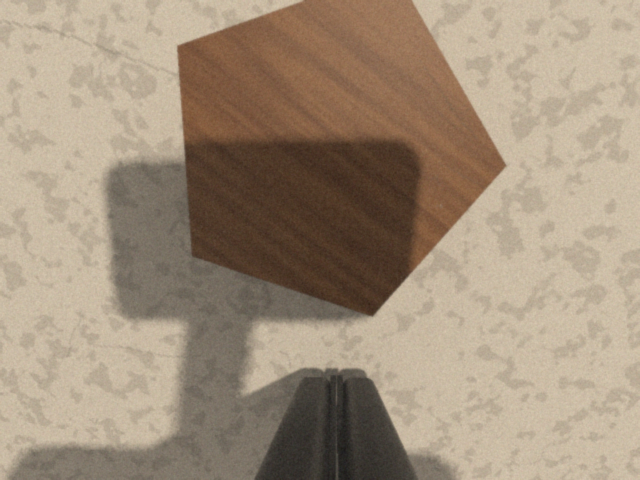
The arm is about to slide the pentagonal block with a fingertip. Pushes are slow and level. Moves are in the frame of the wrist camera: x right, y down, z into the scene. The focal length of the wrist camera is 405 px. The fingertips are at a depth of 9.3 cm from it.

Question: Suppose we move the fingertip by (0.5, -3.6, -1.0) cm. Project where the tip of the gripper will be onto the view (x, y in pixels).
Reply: (362, 238)

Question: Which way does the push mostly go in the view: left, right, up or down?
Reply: up

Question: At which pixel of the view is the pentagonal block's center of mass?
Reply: (327, 157)

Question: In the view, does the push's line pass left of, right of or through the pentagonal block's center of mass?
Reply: Right of it

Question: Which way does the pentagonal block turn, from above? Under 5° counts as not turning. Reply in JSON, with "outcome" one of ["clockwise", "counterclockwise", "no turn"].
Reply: {"outcome": "counterclockwise"}

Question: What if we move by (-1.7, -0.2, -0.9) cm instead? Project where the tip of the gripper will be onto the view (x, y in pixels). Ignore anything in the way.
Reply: (253, 403)

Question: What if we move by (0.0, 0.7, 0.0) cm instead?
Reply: (336, 425)
